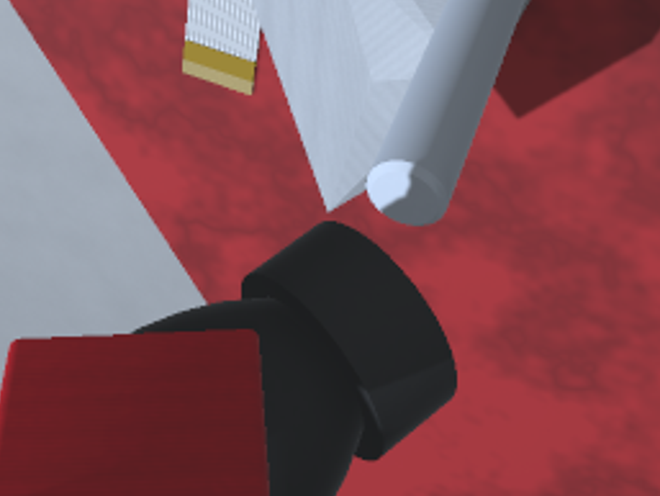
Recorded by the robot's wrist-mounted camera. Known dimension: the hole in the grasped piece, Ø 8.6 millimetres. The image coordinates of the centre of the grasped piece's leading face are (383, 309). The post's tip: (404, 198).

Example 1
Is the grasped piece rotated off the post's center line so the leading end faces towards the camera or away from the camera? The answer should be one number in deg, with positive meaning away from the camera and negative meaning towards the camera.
-17
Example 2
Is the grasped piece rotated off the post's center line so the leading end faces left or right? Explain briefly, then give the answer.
Leading end at (383, 309)
10 mm back along its center line: (295, 377)
If it were straight, that would be at (348, 397)
The difference has a component of 57.3 px left
At about 12.42 px/mm, that's 57.3 / 12.42 = 4.6 mm
Its back end leans asin(4.6 / 10) = 27° that way, so its leading end points right
Answer: right
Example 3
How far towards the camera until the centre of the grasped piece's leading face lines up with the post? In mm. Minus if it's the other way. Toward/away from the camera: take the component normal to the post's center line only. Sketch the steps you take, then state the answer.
Leading end at (383, 309), post at (404, 198)
Gap along the axis ≈ 15.6 mm
Pushed straight on, it lands at (429, 193)
Its miss has a component of 14.9 px towards the camera
Scale that way ≈ 7.49 px/mm
Offset = 14.9 / 7.49 = 2.0 mm
Answer: -2.0
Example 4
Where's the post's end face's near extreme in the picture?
(413, 175)
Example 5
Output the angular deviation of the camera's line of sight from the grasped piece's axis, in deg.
68 degrees
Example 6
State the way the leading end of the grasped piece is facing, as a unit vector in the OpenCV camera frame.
[0.80, -0.46, 0.39]
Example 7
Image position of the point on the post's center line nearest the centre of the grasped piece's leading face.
(356, 314)
